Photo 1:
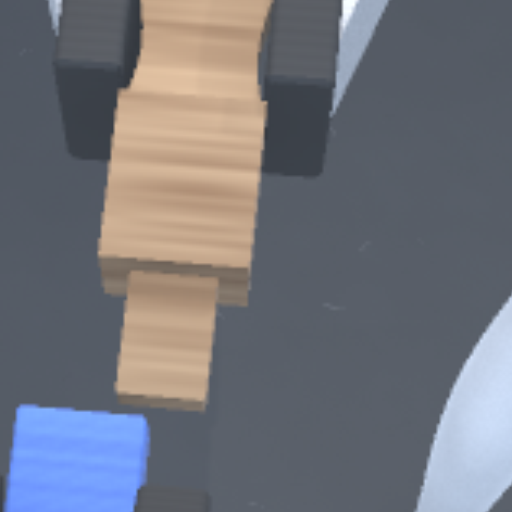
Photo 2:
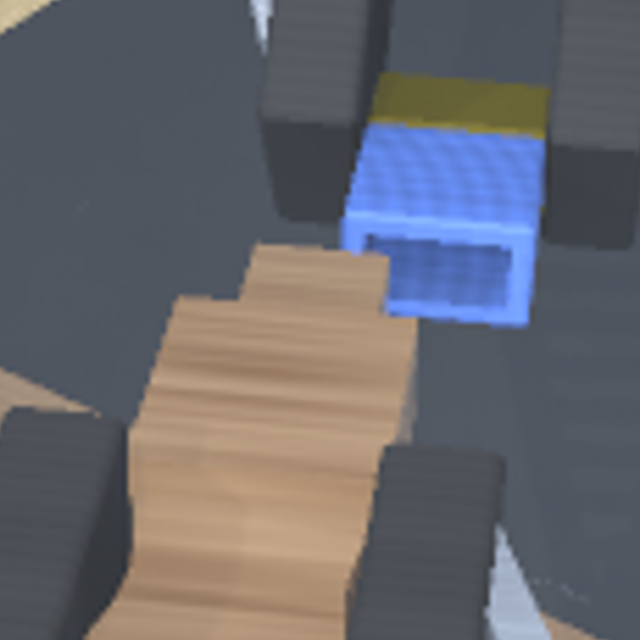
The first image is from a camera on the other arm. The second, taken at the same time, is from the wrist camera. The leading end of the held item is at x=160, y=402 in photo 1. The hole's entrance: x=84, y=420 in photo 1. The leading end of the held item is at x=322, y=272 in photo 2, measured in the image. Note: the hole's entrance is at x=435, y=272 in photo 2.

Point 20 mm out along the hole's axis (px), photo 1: x=106, y=233
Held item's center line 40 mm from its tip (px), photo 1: x=201, y=43
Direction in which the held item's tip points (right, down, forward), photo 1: [-0.11, 0.97, -0.21]
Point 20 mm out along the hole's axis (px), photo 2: x=407, y=425
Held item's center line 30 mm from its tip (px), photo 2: x=257, y=531
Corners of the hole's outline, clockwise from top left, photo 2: x=363, y=233, x=512, y=247, x=507, y=309, x=360, y=296
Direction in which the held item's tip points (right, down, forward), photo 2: [0.09, -0.61, 0.79]
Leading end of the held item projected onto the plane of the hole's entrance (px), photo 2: x=326, y=255
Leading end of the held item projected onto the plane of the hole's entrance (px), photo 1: x=158, y=425
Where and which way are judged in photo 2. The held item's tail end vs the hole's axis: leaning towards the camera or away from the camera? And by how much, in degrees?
Away, 2 degrees
